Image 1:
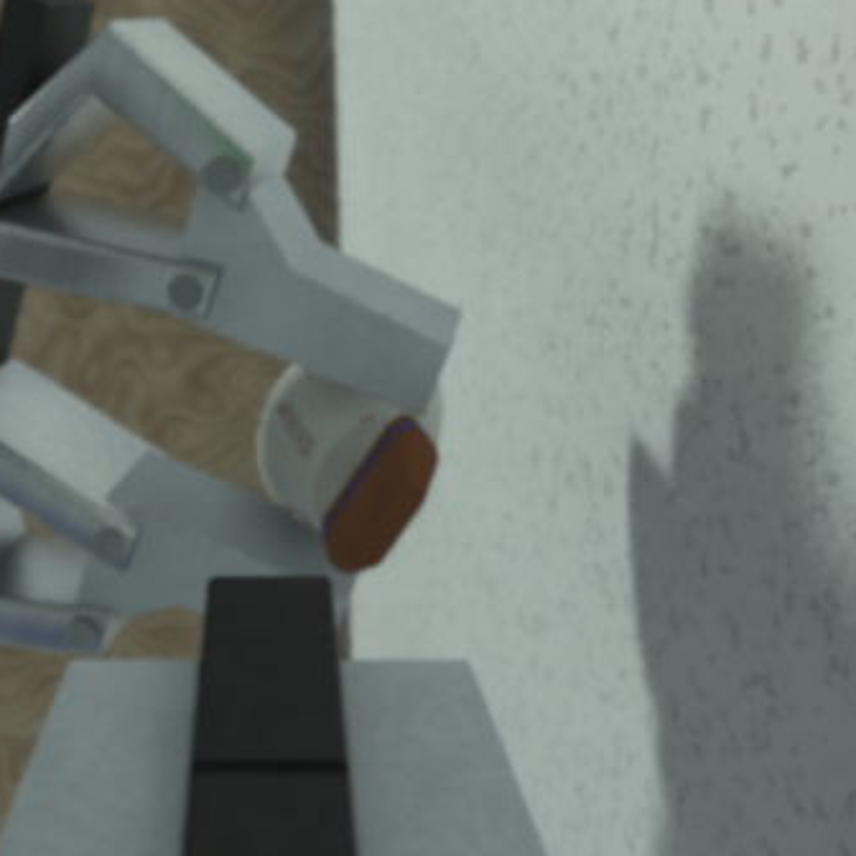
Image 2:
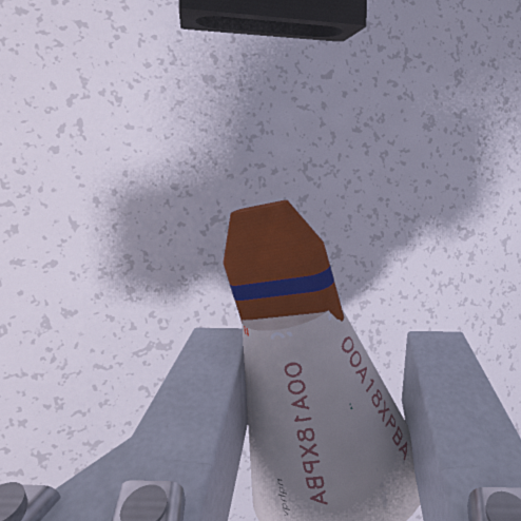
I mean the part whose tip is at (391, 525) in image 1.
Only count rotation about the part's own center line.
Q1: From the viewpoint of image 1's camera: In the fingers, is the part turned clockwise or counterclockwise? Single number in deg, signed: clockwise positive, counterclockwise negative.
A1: 16

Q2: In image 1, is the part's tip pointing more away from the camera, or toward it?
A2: Toward
